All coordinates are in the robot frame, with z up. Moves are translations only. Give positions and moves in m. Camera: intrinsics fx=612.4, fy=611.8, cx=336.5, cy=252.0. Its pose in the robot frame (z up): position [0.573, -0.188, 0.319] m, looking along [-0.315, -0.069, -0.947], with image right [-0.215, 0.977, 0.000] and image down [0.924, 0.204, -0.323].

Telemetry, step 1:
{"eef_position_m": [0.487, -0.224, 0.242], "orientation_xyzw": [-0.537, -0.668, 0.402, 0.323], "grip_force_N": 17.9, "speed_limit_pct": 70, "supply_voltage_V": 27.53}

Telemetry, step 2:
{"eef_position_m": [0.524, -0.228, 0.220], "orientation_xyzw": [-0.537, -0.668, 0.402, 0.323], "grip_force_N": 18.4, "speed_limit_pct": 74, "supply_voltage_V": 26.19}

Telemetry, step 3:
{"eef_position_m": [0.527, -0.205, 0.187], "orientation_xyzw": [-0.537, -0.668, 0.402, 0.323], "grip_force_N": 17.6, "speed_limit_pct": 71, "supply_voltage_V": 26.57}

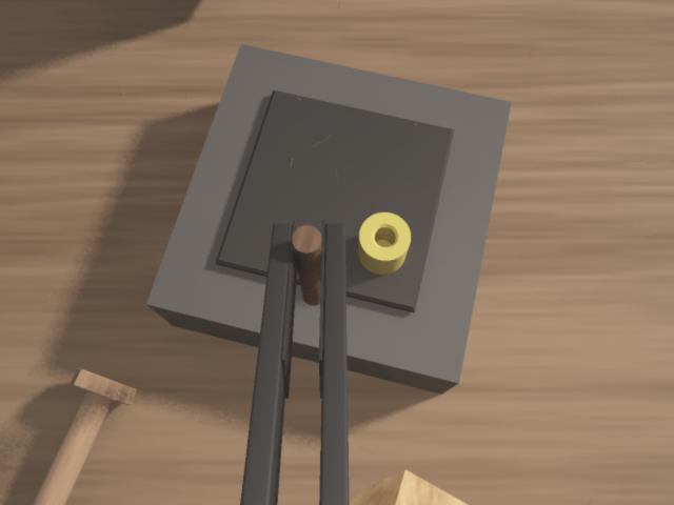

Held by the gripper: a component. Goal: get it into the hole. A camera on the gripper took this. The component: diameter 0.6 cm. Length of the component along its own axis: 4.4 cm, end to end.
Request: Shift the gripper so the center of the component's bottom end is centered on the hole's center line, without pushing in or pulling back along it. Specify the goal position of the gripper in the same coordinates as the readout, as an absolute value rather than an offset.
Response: [0.504, -0.189, 0.187]
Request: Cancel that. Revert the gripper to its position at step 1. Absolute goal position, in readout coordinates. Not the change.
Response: [0.487, -0.224, 0.242]
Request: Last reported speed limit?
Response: 71%
